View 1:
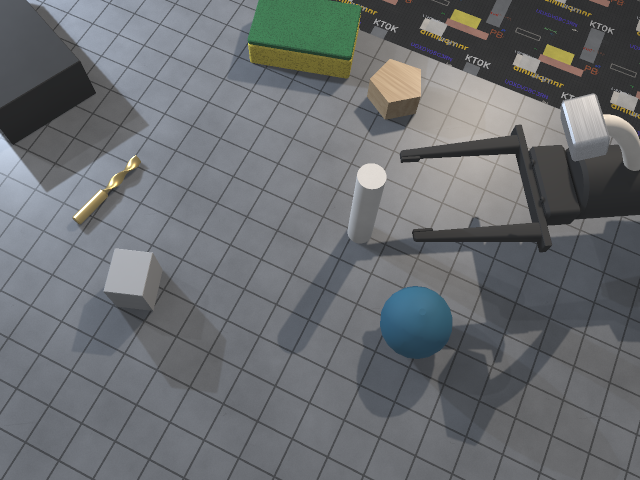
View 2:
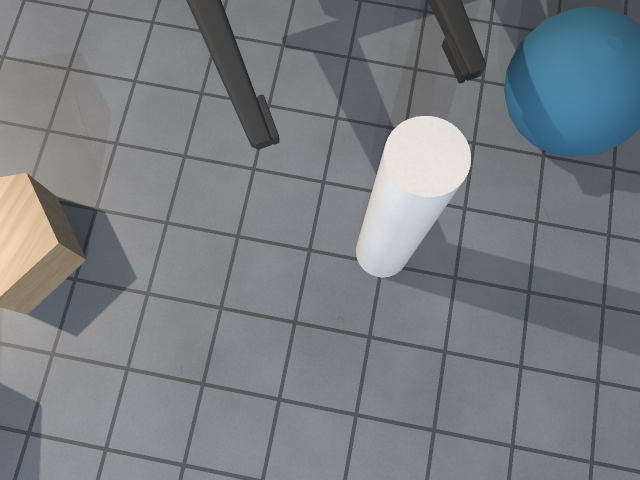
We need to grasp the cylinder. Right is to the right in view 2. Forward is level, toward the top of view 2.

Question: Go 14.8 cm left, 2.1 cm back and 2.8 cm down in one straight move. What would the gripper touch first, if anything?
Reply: Nothing
